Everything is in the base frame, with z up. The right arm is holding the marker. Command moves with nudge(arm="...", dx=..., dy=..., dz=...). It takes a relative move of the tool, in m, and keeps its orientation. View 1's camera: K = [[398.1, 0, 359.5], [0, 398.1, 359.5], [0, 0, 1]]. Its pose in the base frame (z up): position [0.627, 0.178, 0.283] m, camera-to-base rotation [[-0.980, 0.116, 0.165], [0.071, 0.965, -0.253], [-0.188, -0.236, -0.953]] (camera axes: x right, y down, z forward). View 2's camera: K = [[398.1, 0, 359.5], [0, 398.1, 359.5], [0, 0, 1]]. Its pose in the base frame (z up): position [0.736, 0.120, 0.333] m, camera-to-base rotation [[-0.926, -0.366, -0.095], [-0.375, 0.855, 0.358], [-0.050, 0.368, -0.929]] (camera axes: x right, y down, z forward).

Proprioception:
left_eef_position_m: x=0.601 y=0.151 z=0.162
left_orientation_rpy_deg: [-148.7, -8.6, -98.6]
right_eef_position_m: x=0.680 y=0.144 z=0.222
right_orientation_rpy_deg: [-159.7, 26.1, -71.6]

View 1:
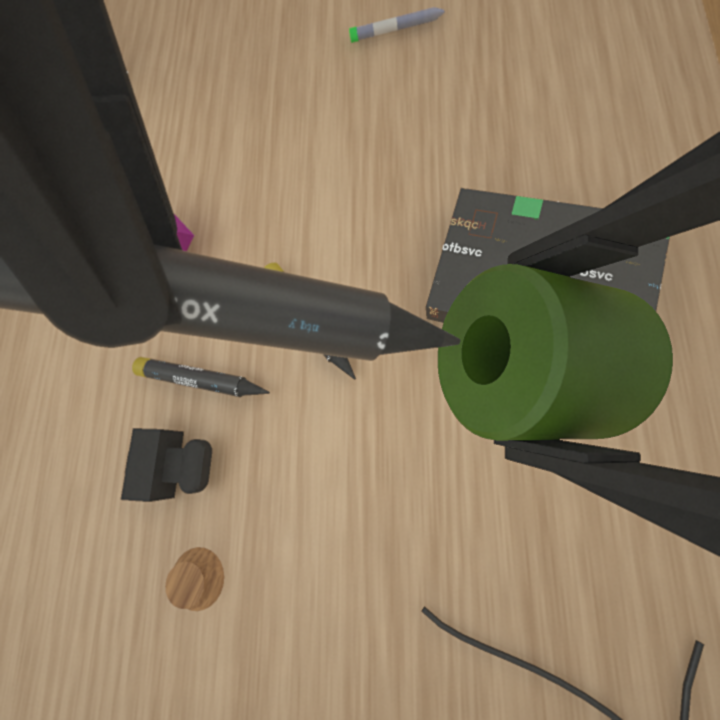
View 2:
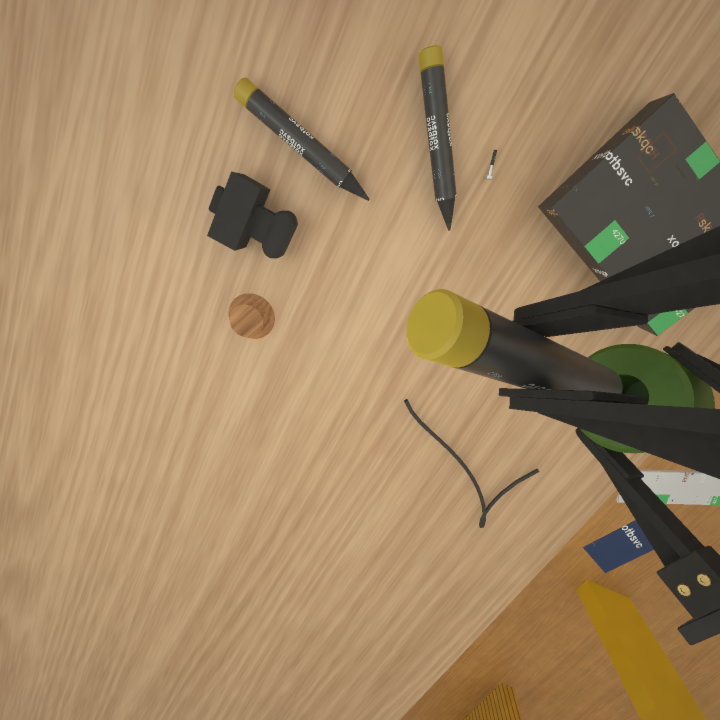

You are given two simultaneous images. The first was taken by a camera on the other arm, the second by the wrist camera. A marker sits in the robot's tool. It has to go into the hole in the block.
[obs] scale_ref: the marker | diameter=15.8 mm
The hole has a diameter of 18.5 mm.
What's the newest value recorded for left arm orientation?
[-148.7, -8.6, -98.6]
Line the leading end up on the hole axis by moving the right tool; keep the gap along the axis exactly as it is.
nudge(arm="right", dx=0.001, dy=0.001, dz=-0.001)
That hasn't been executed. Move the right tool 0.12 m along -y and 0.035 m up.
nudge(arm="right", dx=0.000, dy=-0.120, dz=0.035)
